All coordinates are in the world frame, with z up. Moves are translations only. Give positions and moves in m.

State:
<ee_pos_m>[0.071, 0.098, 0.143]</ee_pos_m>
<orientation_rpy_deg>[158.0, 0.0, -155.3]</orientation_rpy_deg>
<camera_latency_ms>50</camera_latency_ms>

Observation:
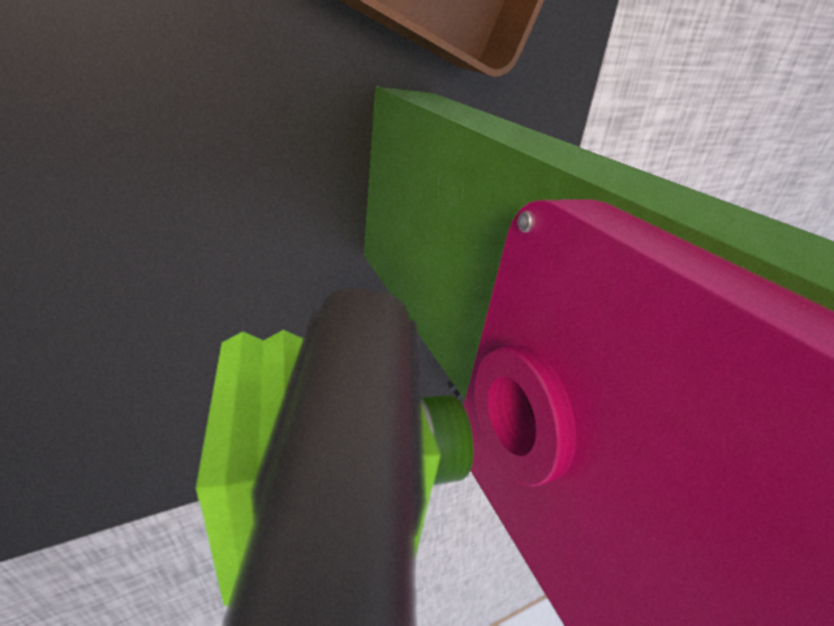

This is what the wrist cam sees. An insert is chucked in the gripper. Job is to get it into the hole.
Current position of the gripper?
[0.071, 0.098, 0.143]
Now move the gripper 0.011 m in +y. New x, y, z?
[0.071, 0.109, 0.143]
